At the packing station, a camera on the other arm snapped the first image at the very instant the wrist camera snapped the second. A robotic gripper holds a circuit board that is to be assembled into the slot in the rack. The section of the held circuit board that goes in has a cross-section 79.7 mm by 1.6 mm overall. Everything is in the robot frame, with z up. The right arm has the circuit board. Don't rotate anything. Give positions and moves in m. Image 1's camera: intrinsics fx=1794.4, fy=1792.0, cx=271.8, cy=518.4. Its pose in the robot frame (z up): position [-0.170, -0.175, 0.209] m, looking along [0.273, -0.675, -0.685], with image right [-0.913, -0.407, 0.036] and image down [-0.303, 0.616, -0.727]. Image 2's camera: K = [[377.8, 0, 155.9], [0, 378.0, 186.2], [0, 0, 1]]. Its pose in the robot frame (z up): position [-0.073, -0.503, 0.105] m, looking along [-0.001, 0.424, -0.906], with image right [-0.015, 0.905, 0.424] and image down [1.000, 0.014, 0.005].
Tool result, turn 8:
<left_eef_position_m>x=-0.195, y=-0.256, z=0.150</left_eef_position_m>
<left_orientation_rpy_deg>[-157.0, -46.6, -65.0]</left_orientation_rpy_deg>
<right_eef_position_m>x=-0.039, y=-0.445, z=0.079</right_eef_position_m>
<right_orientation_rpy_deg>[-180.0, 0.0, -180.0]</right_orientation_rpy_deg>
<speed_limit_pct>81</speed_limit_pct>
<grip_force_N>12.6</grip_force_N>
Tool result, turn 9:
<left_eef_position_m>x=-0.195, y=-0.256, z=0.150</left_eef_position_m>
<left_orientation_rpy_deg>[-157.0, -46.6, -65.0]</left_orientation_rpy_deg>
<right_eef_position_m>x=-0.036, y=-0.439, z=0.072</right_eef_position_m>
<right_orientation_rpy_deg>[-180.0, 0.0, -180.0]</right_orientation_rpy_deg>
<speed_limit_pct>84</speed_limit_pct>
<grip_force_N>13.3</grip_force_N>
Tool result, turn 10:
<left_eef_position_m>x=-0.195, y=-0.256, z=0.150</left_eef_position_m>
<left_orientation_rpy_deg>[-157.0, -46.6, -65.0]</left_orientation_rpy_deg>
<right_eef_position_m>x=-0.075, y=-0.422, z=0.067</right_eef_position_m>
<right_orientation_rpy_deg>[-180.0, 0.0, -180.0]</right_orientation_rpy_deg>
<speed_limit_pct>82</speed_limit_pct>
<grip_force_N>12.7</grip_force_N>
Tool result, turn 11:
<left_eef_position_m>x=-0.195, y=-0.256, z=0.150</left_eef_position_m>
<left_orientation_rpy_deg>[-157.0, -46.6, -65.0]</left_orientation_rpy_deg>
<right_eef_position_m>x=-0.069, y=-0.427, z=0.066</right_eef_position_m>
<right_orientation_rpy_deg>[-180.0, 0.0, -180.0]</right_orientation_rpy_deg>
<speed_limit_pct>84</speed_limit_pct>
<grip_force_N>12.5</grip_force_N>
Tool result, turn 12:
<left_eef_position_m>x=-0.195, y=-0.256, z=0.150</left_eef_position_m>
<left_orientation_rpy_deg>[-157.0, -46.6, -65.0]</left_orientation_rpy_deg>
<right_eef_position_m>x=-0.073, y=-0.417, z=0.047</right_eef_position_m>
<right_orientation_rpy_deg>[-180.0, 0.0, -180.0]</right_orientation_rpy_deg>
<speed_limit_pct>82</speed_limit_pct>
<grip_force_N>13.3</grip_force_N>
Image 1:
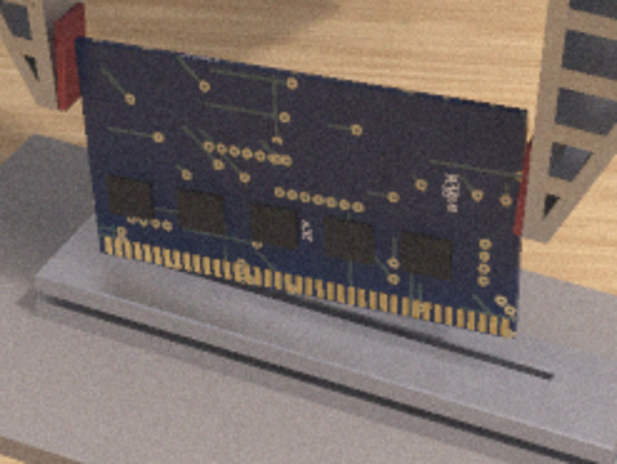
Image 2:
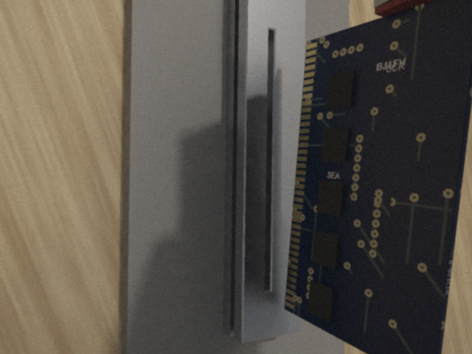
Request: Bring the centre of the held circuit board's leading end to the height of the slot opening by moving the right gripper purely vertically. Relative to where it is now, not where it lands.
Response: x=0.000, y=0.000, z=-0.006
